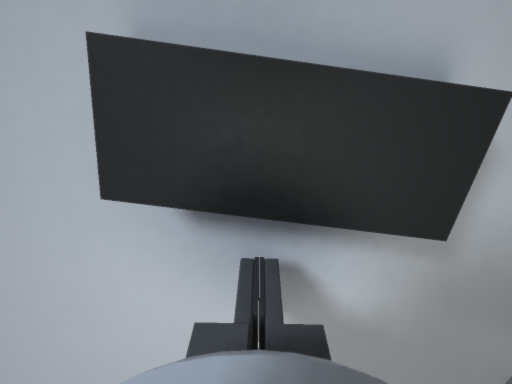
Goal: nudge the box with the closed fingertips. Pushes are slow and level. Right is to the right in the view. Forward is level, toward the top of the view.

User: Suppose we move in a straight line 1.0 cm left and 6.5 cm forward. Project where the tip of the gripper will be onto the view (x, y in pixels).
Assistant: (229, 116)

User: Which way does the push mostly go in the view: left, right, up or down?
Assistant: up

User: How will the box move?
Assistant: It slides, and turns clockwise by about 35° (seen from above).

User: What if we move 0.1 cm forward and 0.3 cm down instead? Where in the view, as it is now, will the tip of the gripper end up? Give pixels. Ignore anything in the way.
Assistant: (259, 271)
